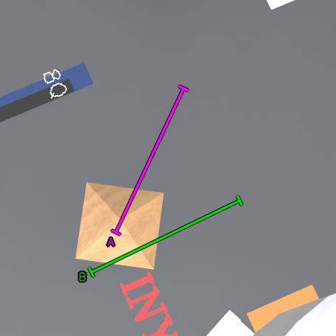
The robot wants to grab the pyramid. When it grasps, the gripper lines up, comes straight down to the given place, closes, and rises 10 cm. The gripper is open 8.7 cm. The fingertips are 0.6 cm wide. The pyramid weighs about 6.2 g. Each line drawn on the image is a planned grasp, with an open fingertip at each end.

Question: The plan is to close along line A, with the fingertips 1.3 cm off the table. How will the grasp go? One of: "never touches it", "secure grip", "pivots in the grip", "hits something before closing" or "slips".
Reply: slips
